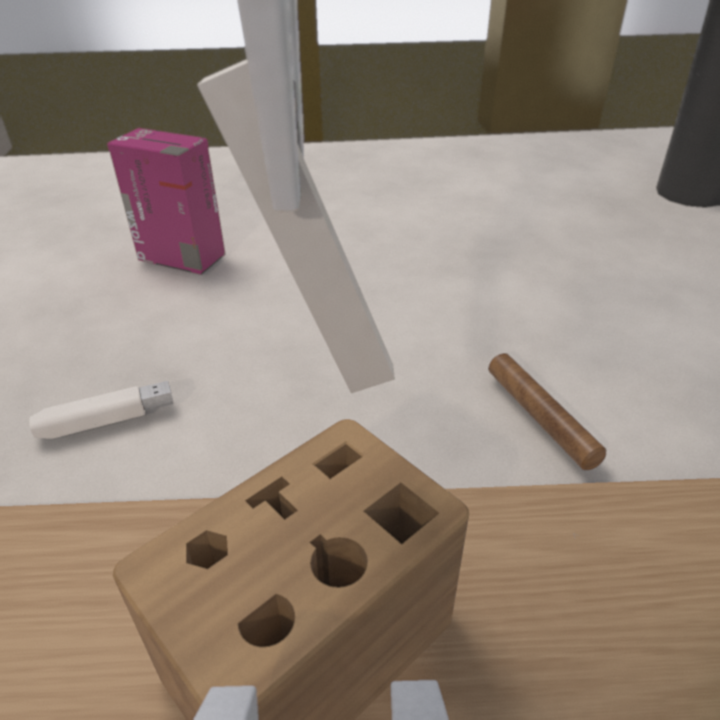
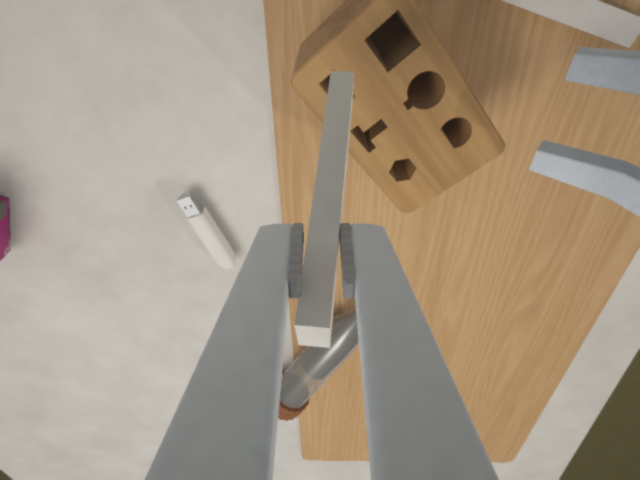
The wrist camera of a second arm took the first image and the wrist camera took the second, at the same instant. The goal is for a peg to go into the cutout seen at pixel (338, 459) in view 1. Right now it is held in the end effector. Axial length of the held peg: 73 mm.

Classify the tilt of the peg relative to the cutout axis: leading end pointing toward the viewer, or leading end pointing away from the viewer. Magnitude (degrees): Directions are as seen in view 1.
5° toward
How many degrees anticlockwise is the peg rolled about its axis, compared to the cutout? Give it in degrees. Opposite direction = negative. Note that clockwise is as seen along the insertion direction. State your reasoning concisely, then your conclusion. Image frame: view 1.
Across its leading end, its midline runs from (351, 385) to (394, 371)
Matched to the cutout, that would run from (356, 393) to (388, 365)
So it's rolled about 41° clockwise
Answer: -41
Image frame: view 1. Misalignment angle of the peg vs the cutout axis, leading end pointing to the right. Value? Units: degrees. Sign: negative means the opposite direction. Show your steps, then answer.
Leading end at (372, 378)
50 mm back along its center line: (283, 187)
If it were straight, that would be at (373, 177)
The difference has a component of 91.7 px to the left
At about 5.17 px/mm, that's 91.7 / 5.17 = 17.7 mm
Its back end leans asin(17.7 / 50) = 21° that way, so its leading end points to the right
Answer: 21
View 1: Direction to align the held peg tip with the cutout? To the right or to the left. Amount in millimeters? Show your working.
Leading end at (372, 378), cutout at (338, 459)
Gap along the axis ≈ 29.0 mm
Pushed straight in, it lands at (371, 460)
Its miss has a component of 33.4 px to the right
Scale that way ≈ 3.7 px/mm
Offset = 33.4 / 3.7 = 9.0 mm
Answer: 9.0 mm left
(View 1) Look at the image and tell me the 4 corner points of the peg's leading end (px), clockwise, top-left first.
(351, 378), (393, 364), (394, 379), (351, 393)
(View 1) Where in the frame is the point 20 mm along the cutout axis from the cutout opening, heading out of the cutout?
(336, 405)
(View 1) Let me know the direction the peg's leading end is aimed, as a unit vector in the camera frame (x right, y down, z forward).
[0.36, 0.77, 0.53]
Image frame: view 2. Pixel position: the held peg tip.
(342, 88)
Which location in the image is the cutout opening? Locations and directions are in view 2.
(337, 90)
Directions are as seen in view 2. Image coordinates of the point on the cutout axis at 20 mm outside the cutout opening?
(338, 109)
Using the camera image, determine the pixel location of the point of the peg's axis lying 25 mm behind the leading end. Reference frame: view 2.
(334, 152)
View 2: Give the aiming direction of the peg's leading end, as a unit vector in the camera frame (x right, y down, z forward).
[0.10, -0.85, 0.52]
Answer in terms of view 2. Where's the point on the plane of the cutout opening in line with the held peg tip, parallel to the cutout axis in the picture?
(340, 63)
